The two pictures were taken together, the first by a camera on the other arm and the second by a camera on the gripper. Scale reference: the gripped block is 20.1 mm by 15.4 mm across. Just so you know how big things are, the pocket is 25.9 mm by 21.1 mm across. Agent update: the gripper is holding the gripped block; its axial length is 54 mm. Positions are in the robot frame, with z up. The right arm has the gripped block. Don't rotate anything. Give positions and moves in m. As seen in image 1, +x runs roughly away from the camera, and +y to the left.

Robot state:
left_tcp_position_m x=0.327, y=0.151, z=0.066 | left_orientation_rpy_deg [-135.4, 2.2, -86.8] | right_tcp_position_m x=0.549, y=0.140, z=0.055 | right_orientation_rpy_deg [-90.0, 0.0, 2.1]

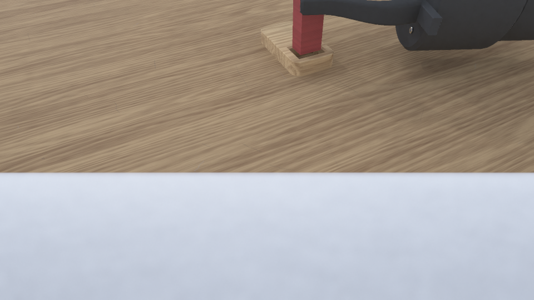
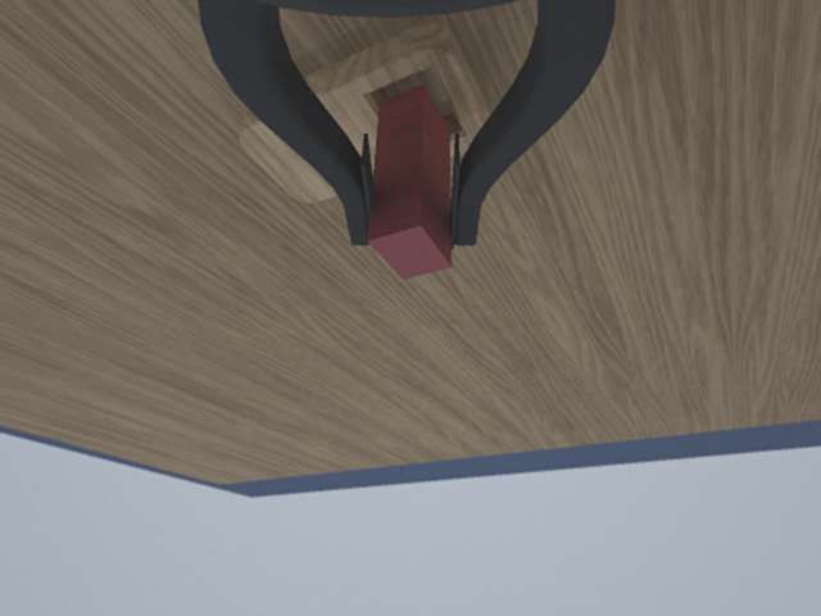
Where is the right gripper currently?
x=0.549, y=0.140, z=0.055

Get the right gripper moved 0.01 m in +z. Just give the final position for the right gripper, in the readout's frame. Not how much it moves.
x=0.549, y=0.140, z=0.065
